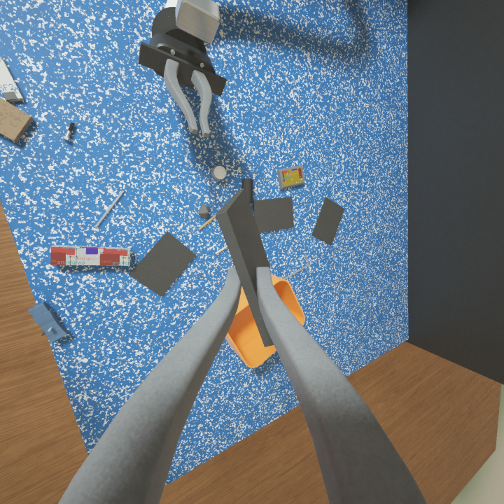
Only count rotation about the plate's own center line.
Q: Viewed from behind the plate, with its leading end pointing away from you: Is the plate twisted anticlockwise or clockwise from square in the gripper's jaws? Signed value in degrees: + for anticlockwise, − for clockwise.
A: 18
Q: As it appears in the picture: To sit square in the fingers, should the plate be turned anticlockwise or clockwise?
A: clockwise
